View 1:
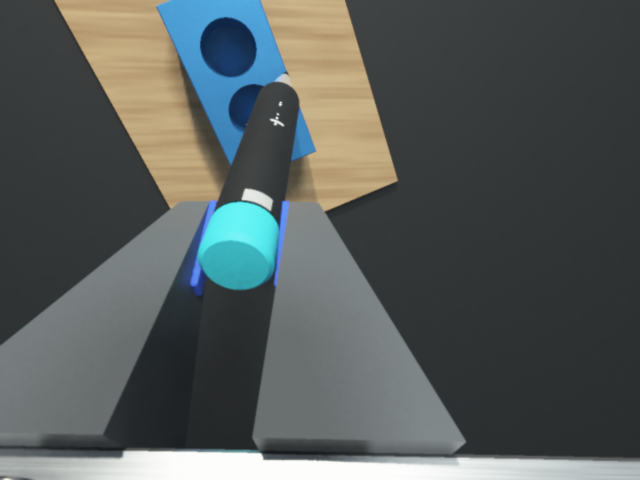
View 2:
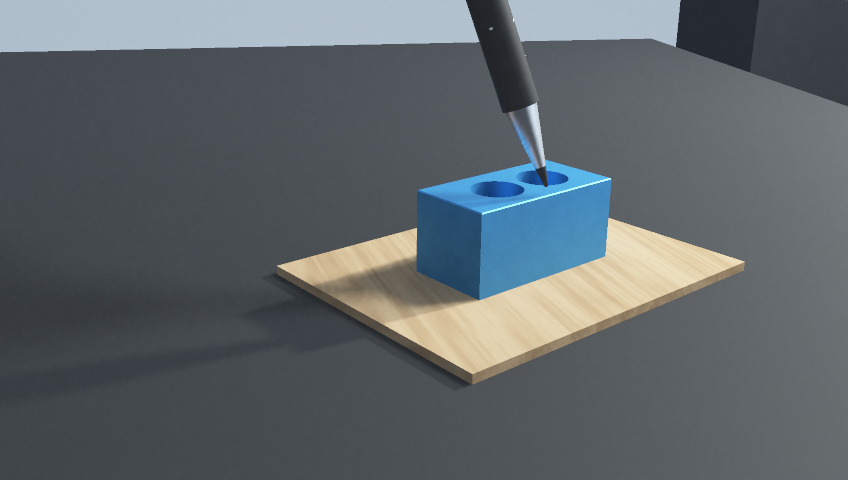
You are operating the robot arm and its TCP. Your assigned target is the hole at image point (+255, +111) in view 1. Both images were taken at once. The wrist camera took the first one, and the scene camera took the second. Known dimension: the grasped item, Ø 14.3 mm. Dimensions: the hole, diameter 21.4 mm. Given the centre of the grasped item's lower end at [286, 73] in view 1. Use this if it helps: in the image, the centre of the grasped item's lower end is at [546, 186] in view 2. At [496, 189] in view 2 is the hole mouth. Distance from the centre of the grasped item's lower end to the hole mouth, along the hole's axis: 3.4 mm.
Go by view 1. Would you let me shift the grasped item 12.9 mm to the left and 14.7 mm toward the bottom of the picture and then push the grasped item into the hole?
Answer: No. Tilt the grasped item's rear end 11° to the right and 17° toward the top of the picture, pivoting on its leading end. Then make that move, and slide it straight in.
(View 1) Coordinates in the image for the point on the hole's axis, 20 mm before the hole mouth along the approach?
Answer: [257, 116]
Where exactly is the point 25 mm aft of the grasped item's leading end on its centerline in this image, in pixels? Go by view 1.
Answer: [280, 95]
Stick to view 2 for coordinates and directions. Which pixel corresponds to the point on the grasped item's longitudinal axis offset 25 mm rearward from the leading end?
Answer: [526, 124]
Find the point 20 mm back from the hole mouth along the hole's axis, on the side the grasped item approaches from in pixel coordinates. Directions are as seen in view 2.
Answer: [498, 138]
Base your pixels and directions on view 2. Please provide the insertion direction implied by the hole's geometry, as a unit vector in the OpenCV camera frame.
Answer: [-0.01, 0.94, 0.35]
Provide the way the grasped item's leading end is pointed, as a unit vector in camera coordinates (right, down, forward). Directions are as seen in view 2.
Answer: [0.33, 0.91, 0.24]
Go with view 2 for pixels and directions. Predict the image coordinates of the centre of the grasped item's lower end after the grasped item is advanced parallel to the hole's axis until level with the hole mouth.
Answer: [546, 194]
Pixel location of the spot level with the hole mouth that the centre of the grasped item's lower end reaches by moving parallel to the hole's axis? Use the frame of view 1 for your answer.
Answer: [285, 73]
